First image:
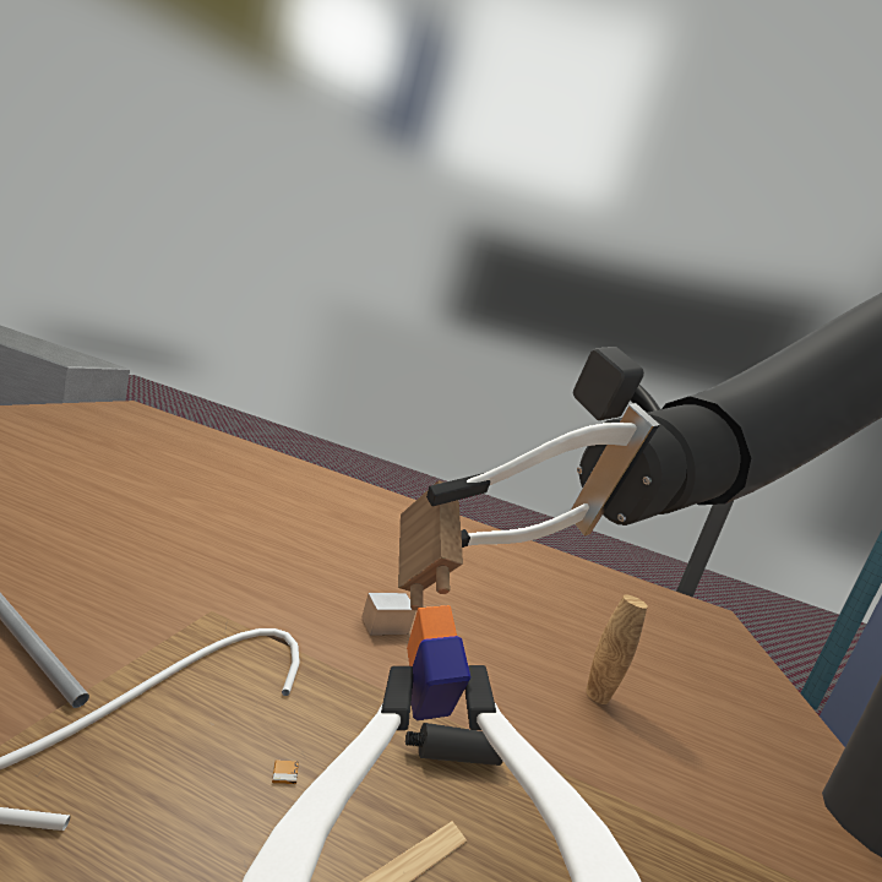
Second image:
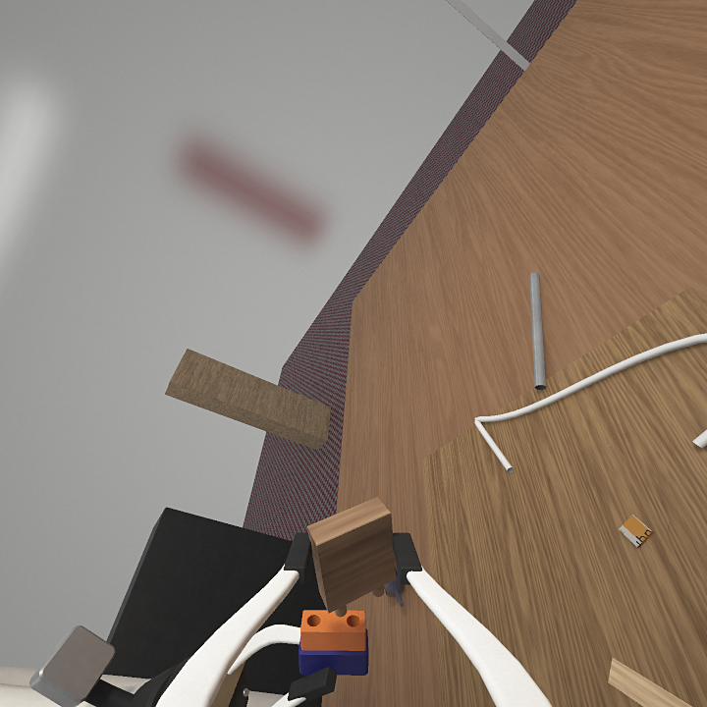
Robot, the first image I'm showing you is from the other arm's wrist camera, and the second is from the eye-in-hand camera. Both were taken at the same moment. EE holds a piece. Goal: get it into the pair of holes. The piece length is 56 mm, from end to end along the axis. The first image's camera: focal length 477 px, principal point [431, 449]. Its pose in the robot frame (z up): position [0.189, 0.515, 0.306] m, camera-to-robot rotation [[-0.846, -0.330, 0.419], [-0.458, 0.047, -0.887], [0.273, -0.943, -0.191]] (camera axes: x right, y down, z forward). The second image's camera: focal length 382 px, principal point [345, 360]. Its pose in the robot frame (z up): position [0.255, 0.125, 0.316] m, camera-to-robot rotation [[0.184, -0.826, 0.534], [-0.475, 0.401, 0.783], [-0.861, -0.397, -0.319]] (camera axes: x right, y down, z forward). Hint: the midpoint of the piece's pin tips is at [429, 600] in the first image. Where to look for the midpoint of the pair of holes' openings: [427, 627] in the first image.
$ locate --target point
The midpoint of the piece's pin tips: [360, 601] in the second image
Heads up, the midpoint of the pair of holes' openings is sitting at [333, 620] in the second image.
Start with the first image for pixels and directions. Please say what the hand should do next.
Tilt the piece's rear end 10° to the left and 3° further from the camera, pivoting on its leading end. Twist it 25° clockwise, as seen from its rear end. Move the piece 3.0 mm to the left and 15.3 mm nearer to the camera. Then slide it straight in.

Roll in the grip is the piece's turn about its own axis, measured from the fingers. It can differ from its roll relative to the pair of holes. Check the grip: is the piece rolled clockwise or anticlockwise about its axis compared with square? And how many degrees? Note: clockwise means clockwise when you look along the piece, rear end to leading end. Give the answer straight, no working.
Anticlockwise, 25°

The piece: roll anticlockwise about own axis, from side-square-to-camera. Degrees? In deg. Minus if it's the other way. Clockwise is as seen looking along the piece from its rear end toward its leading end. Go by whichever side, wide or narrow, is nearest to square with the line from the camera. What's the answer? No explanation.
35
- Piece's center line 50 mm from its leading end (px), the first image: [428, 510]
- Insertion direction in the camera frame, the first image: [0.18, 0.69, -0.70]
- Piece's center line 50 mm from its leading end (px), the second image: [350, 528]
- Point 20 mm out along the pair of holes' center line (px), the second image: [333, 589]
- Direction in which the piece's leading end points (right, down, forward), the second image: [0.10, 0.92, 0.38]
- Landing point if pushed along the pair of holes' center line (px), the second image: [360, 632]
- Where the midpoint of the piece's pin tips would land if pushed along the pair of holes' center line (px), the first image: [437, 641]
